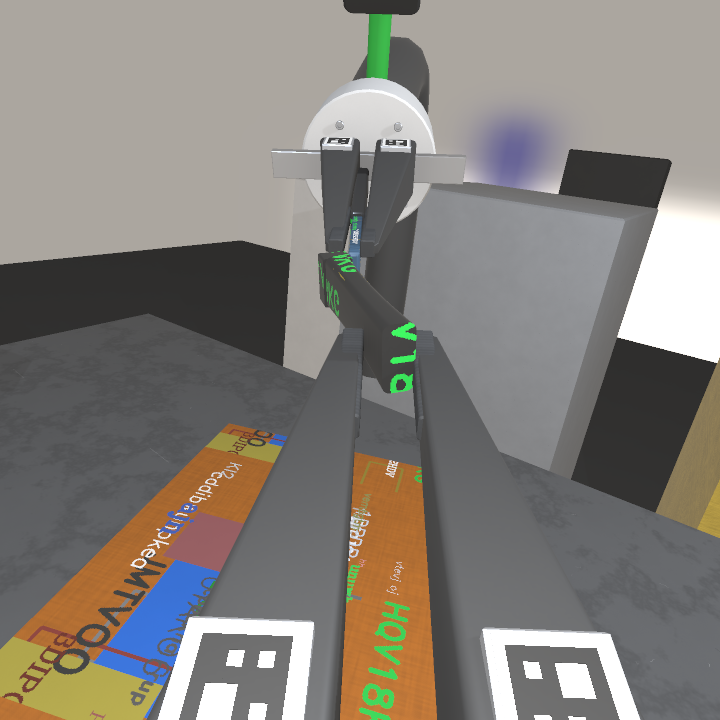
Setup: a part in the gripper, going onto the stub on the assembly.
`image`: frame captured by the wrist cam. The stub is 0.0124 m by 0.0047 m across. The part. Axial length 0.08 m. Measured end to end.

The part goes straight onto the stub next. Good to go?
No. Tilt the part's back end 16 degrees left and 14 degrees away from the camera, pivoting on its leading end. Shift the part 8 mm right. Then push it straight on.
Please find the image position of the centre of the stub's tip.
(353, 267)
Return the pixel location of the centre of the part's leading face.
(333, 275)
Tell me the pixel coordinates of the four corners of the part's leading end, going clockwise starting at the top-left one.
(317, 253), (346, 250), (347, 297), (319, 300)
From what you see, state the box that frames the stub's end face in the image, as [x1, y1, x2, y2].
[349, 255, 358, 279]
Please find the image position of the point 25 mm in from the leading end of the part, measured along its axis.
(348, 295)
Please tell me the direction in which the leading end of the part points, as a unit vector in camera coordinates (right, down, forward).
[-0.27, -0.43, 0.86]
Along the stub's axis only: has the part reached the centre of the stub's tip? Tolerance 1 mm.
no
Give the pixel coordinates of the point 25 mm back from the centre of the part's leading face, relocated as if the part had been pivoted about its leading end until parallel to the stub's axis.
(327, 307)
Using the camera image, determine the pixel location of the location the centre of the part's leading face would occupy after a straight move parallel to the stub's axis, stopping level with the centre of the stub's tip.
(334, 264)
